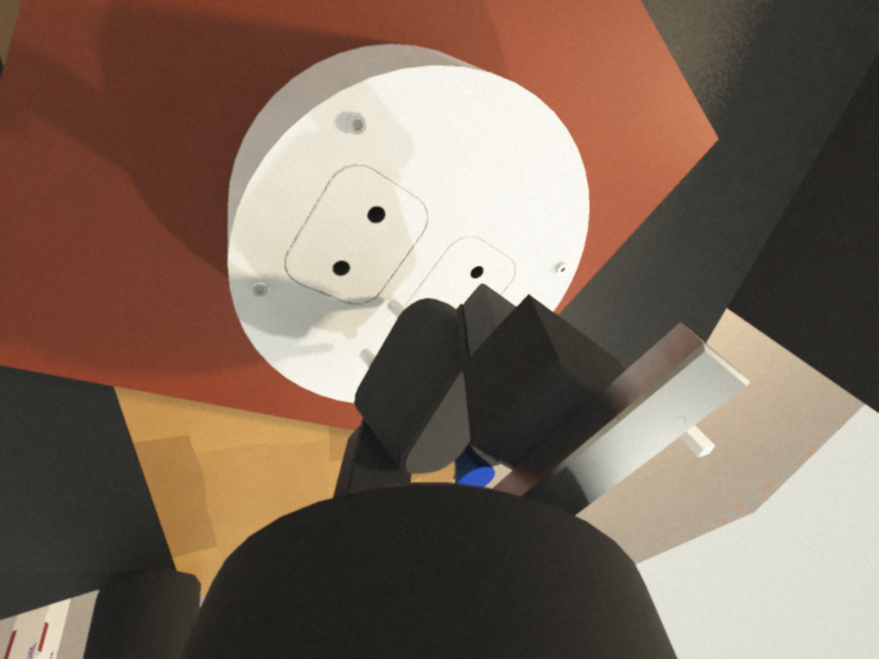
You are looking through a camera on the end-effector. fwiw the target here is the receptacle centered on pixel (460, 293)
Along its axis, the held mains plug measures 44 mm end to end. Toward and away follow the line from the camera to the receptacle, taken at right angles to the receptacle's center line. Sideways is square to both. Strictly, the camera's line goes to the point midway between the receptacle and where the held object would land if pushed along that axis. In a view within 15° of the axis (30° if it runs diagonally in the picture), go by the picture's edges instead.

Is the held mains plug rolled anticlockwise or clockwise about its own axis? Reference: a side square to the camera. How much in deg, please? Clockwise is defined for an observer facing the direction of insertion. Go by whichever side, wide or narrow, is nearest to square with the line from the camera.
24.1 degrees anticlockwise
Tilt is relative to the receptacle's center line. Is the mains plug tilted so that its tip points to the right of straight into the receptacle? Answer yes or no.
no
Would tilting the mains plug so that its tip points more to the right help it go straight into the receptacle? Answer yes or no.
yes
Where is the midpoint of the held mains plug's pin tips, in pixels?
[377, 328]
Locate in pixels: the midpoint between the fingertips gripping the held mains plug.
[433, 380]
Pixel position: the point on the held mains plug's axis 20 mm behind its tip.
[411, 363]
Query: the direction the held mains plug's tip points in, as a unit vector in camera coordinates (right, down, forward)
[-0.59, -0.52, 0.62]
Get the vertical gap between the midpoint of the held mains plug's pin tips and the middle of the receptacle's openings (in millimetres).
3.7
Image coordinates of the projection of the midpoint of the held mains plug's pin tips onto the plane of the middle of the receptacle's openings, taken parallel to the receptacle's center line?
[375, 321]
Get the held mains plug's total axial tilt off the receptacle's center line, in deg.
15.2
